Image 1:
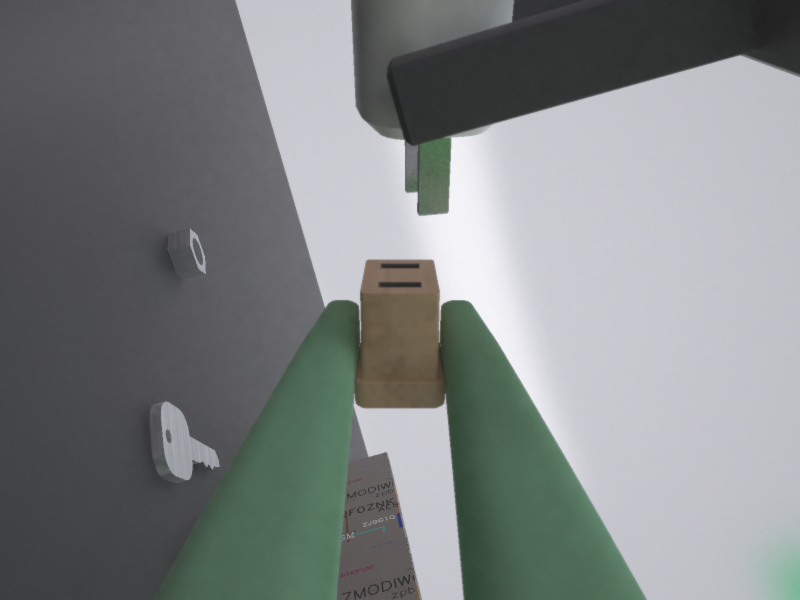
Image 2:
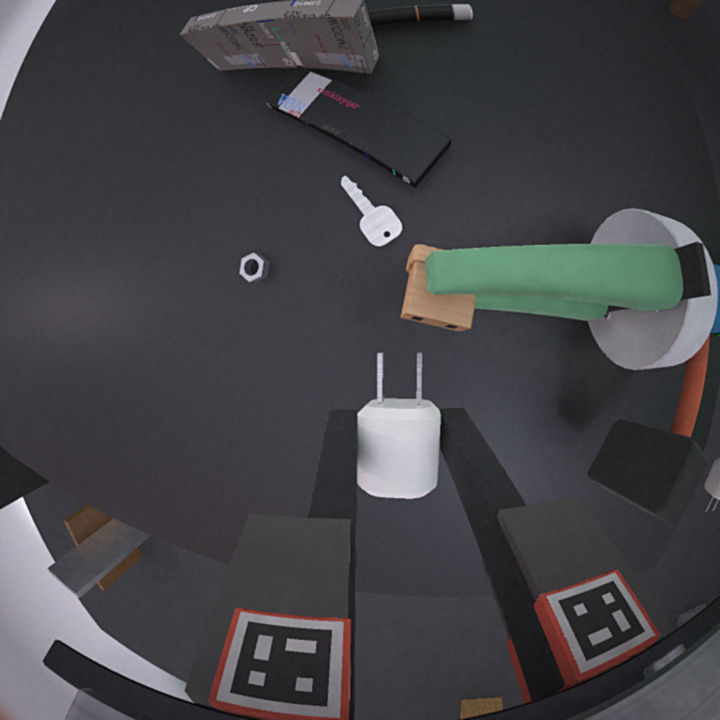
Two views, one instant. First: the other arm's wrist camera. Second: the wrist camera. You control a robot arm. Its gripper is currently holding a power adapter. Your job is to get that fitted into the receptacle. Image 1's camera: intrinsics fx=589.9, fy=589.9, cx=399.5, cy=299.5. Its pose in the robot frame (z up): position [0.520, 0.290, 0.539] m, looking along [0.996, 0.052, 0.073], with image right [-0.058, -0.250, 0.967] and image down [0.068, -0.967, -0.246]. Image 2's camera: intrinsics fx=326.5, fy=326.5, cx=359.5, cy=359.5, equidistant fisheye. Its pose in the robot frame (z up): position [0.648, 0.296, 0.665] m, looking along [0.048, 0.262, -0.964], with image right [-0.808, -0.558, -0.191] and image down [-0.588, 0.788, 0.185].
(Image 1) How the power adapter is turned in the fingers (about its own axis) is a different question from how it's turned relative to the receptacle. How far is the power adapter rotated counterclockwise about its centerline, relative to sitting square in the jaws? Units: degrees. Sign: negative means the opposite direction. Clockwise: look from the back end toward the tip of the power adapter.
11
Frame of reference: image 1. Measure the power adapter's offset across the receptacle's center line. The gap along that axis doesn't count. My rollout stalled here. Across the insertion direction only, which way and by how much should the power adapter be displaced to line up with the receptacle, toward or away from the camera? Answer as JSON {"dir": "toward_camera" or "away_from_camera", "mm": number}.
{"dir": "toward_camera", "mm": 10.6}
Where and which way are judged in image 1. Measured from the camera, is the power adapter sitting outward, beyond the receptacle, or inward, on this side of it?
Outward
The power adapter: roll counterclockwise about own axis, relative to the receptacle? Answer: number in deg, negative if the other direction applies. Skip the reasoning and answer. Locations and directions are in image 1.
11
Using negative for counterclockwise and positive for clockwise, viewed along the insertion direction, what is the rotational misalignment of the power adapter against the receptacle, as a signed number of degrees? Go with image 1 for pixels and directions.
-11°
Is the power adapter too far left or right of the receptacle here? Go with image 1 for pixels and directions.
right
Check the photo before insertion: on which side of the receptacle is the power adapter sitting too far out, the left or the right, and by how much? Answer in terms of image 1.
The right, 5.3 mm
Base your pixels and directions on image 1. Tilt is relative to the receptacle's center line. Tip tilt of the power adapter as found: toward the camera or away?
As found, the tip is tilted 12° away from the camera.
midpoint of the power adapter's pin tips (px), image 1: (425, 202)
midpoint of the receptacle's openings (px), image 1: (399, 274)
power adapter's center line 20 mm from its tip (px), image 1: (427, 107)
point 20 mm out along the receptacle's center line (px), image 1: (399, 176)
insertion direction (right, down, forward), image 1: [0.00, 0.94, 0.34]
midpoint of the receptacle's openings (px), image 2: (434, 322)
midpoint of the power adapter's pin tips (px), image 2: (400, 352)
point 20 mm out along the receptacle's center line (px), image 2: (422, 378)
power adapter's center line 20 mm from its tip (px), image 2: (399, 412)
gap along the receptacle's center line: 13.0 mm
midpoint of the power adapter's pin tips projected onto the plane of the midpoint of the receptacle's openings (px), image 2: (408, 314)
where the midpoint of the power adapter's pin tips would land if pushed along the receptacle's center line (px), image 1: (424, 260)
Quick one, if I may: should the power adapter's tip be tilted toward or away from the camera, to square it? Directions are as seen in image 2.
Away
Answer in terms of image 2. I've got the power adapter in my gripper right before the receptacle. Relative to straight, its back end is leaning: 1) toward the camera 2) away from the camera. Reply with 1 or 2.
2
